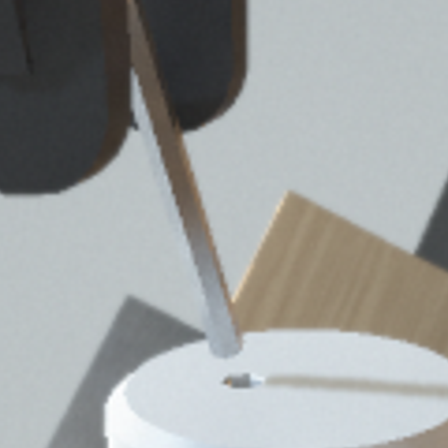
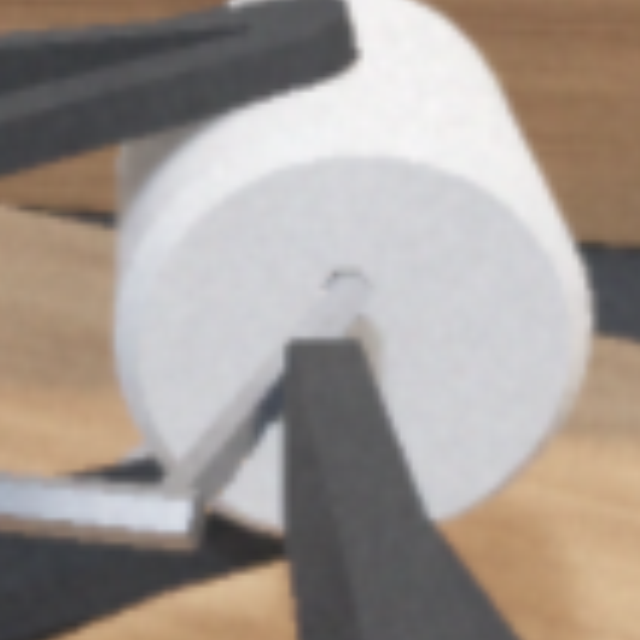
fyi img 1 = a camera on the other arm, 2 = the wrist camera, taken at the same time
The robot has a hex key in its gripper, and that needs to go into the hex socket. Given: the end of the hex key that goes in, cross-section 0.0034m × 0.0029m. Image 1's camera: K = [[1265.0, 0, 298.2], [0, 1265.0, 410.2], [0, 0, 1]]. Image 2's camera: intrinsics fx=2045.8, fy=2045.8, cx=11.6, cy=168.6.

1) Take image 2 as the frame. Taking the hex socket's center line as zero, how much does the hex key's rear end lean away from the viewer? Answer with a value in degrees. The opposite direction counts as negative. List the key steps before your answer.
Tip at (351, 292)
30 mm back along its center line: (235, 435)
If it were straight, that would be at (400, 504)
The difference has a component of 83.9 px toward the viewer
At about 14.25 px/mm, that's 83.9 / 14.25 = 5.9 mm
Its rear end leans asin(5.9 / 30) = 11° that way, so its tip points away from the viewer
Answer: -11
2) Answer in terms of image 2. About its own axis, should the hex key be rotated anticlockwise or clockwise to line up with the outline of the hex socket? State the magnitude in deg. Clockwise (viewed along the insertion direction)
Can't tell exactly from this view: probably between 19 degrees clockwise and 13 degrees anticlockwise. A closer look or another angle would help.
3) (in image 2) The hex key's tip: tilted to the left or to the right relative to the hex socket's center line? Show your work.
Tip at (351, 292)
30 mm back along its center line: (235, 435)
If it were straight, that would be at (400, 504)
The difference has a component of 145.0 px to the left
At about 16.41 px/mm, that's 145.0 / 16.41 = 8.8 mm
Its rear end leans asin(8.8 / 30) = 17° that way, so its tip points to the right
Answer: Right
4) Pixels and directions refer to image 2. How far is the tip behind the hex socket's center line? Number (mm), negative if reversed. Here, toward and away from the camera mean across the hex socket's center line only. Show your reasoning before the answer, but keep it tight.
Image 2: tip at (351, 292), hex socket at (347, 291)
Image 1: tip at (228, 350), hex socket at (243, 381)
Let g be the gap along the axis, d the offset away from image 2's camera, and s the offset to the right in image 2
s ≈ 0.3 mm
In image 2 it looks 0.1 mm out along the axis: 0.44 g + 0.9 d = 0.1
In image 1 it looks 3.0 mm out along the axis: 0.94 g - 0.02 d + 0.35 s = 3.0
Solving: g = 3.1 mm, d = -1.4 mm
Answer: -1.4
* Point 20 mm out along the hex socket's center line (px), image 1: (237, 174)
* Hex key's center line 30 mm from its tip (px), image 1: (138, 59)
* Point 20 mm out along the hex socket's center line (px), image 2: (376, 420)
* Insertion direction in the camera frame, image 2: [0.06, -0.38, 0.93]
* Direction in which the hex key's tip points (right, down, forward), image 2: [0.39, -0.24, 0.89]
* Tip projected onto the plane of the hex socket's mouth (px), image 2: (347, 275)
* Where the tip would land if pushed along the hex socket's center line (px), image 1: (229, 380)
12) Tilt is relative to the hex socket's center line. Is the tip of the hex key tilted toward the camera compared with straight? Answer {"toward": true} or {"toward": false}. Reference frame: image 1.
{"toward": false}
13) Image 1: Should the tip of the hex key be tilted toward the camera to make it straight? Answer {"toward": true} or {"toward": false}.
{"toward": true}
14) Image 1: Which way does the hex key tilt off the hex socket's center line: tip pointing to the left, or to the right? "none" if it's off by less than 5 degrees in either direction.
Right
